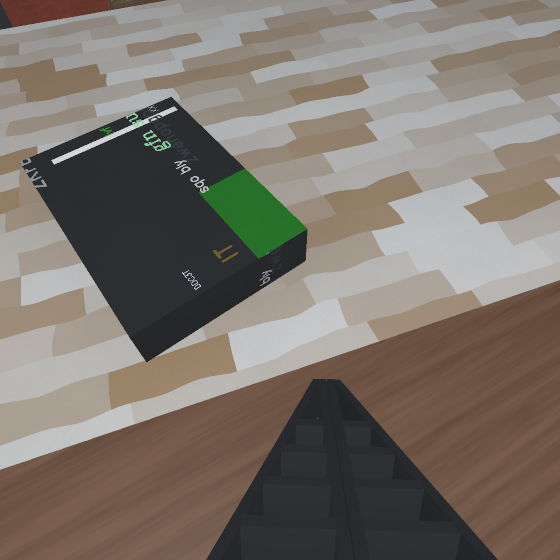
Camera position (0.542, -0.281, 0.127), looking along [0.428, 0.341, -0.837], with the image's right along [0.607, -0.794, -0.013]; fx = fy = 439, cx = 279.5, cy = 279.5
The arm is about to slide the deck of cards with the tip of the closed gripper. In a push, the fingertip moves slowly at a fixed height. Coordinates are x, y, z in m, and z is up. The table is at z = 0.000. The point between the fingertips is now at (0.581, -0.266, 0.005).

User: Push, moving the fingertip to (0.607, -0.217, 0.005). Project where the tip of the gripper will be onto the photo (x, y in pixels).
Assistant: (253, 251)

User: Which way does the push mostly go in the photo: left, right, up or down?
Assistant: up

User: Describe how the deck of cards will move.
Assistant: It slides, and turns counterclockwise by about 10° (seen from above).

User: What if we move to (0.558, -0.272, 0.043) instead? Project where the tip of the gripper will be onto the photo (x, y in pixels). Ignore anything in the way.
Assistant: (300, 447)
